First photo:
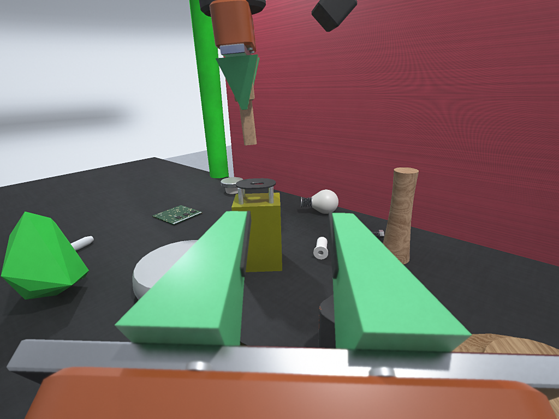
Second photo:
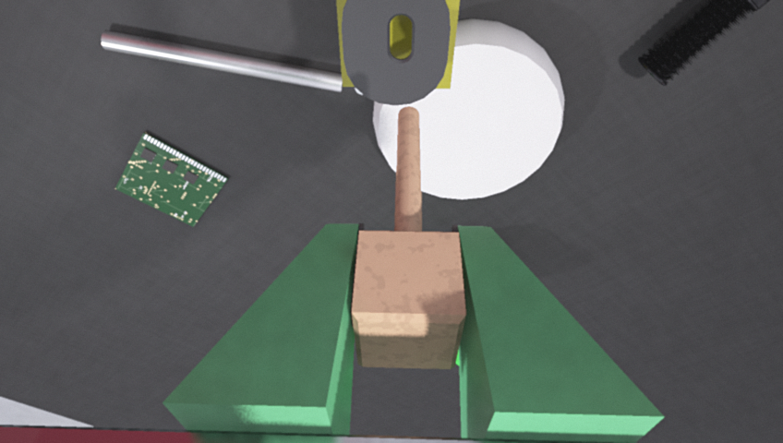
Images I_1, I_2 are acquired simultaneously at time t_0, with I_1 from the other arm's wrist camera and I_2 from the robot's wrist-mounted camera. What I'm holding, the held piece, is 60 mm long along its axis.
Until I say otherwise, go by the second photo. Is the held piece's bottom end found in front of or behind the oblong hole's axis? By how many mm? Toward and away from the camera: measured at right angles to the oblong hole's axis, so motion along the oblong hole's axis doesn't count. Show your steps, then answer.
The second photo: tip at (408, 127), oblong hole at (400, 39)
The first photo: tip at (250, 144), oblong hole at (257, 183)
Let g be the gap along the axis, d the offset away from the second photo's camera, and s the offset to the right in the second photo
s ≈ 3.0 mm
In the second photo it looks 20.5 mm out along the axis: 0.4 g + 0.92 d - 0.02 s = 20.5
In the first photo it looks 38.7 mm out along the axis: 0.95 g + 0.02 d - 0.3 s = 38.7
Solving: g = 41.6 mm, d = 4.3 mm
Answer: Behind, 4.3 mm
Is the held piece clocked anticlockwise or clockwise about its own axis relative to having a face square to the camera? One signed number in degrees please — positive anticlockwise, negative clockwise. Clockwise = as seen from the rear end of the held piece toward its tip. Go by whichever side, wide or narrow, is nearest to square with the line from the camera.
-1
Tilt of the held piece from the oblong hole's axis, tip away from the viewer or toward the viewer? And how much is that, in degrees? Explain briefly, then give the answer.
Tip at (408, 127)
50 mm back along its center line: (407, 296)
If it were straight, that would be at (404, 286)
The difference has a component of 9.5 px away from the viewer
At about 3.45 px/mm, that's 9.5 / 3.45 = 2.8 mm
Its rear end leans asin(2.8 / 50) = 3° that way, so its tip points toward the viewer
Answer: Toward, 3°
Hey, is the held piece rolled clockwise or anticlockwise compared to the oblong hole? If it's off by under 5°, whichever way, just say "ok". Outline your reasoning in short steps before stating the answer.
Across its tip, its midline runs from (397, 127) to (419, 127)
Matched to the oblong hole, that would run from (397, 127) to (419, 127)
So it's rolled about 0°
Answer: ok
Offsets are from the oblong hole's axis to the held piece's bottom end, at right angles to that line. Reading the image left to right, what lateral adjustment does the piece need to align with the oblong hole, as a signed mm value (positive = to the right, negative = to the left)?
-3.0 mm
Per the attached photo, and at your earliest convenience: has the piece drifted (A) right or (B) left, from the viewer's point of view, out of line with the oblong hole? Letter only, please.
A
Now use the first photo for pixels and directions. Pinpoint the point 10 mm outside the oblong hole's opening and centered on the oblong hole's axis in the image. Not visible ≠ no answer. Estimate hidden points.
(256, 174)
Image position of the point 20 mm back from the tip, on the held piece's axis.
(248, 123)
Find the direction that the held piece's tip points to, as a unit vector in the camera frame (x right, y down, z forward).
[0.09, 0.91, 0.40]
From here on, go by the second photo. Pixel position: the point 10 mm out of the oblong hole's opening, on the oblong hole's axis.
(400, 54)
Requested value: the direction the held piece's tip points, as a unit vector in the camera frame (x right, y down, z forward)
[0.03, -0.74, 0.67]
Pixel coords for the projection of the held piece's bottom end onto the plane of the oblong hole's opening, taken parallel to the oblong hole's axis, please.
(410, 53)
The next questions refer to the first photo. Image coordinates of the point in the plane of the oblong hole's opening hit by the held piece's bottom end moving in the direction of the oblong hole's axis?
(253, 184)
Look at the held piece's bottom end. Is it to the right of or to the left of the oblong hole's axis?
Left
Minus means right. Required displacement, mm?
-4.6 mm
